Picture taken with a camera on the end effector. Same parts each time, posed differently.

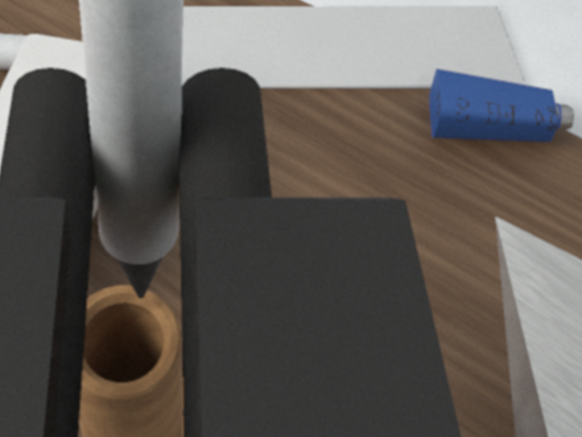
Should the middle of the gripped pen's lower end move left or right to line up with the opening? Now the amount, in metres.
left, 0.0031 m
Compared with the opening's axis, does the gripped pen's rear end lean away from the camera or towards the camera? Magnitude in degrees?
0 degrees
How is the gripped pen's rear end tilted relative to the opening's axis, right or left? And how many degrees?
right, 1 degree
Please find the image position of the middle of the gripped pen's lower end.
(141, 295)
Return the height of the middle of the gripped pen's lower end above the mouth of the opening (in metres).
0.0022 m

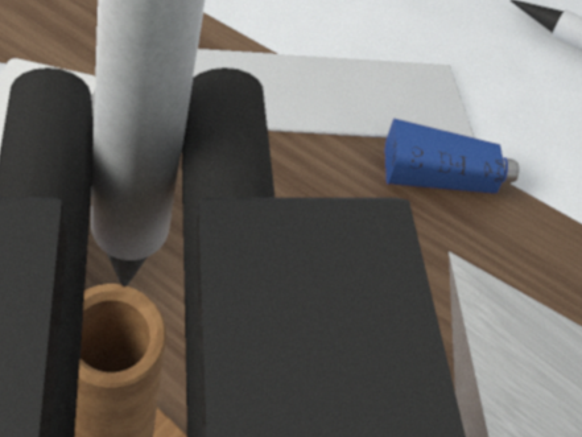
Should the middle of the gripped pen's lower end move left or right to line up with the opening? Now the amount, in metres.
left, 0.0013 m
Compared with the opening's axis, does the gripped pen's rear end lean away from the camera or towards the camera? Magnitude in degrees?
towards, 7 degrees
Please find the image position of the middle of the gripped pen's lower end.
(124, 283)
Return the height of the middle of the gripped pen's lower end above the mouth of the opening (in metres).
0.0092 m

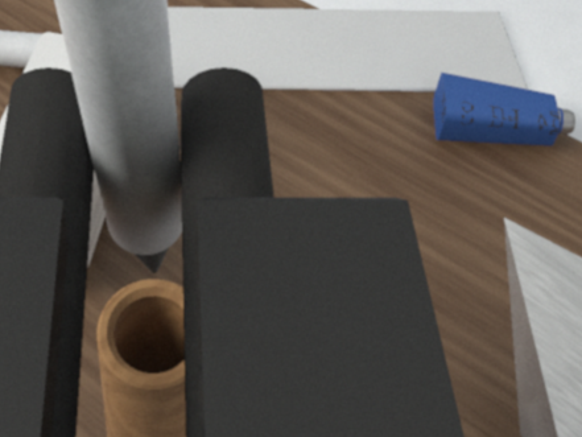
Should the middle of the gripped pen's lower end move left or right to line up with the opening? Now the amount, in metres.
left, 0.0002 m
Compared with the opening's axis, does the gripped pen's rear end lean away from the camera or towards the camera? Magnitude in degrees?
towards, 7 degrees
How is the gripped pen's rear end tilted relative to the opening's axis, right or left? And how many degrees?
left, 3 degrees
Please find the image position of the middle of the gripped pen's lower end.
(154, 269)
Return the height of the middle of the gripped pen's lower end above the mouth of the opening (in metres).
0.0044 m

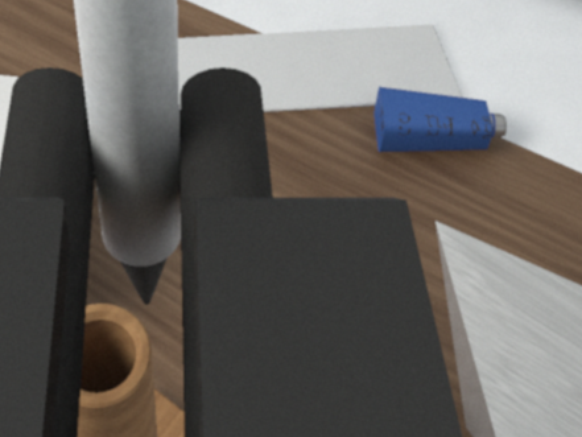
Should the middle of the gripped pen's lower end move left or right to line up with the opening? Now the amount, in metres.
left, 0.0079 m
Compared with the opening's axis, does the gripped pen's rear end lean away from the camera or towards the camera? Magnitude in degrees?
0 degrees
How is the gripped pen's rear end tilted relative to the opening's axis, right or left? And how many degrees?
0 degrees
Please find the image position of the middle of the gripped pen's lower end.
(146, 301)
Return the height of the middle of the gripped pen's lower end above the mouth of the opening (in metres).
0.0151 m

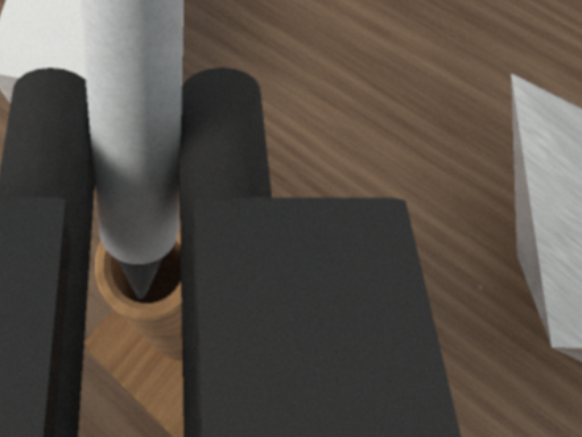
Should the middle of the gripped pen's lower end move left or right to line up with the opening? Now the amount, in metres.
left, 0.0001 m
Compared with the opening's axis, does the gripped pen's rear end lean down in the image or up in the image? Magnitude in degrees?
up, 20 degrees
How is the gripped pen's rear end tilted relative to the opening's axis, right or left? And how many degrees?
right, 5 degrees
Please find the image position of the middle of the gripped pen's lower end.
(141, 295)
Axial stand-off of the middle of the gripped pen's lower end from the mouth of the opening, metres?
Hard to tell when looking along the axis: probably 0.0020 to 0.0170 m. A side view would help.

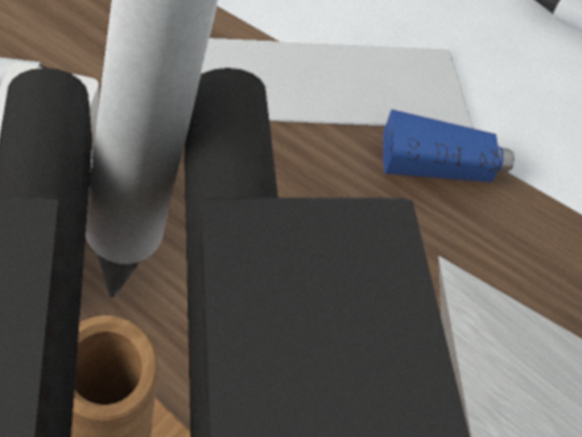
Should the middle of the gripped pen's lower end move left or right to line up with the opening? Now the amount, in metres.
left, 0.0009 m
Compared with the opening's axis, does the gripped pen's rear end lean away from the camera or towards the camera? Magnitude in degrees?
0 degrees
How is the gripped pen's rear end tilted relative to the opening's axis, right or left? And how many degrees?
right, 5 degrees
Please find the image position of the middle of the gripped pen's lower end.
(112, 294)
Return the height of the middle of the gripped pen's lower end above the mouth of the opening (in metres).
0.0197 m

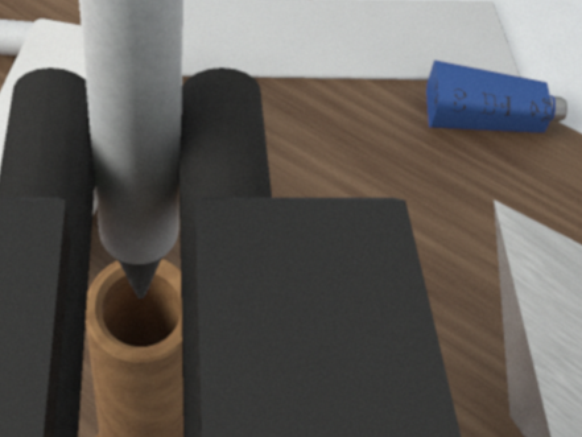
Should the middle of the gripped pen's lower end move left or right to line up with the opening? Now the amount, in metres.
0.0000 m
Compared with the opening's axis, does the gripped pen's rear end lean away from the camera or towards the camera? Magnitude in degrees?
0 degrees
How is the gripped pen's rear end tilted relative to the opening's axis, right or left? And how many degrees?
0 degrees
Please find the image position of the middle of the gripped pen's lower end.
(141, 295)
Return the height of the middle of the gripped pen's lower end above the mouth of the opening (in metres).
0.0029 m

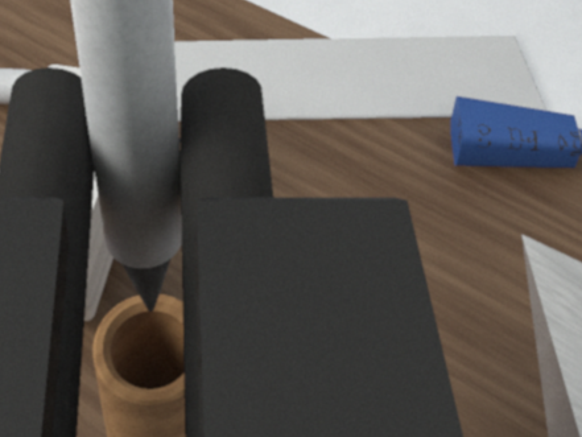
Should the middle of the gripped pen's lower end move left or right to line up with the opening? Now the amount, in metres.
left, 0.0005 m
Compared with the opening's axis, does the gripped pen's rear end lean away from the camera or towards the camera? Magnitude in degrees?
0 degrees
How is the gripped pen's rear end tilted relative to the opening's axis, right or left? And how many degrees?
0 degrees
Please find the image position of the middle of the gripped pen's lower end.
(150, 308)
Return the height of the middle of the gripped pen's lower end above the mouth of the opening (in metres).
0.0034 m
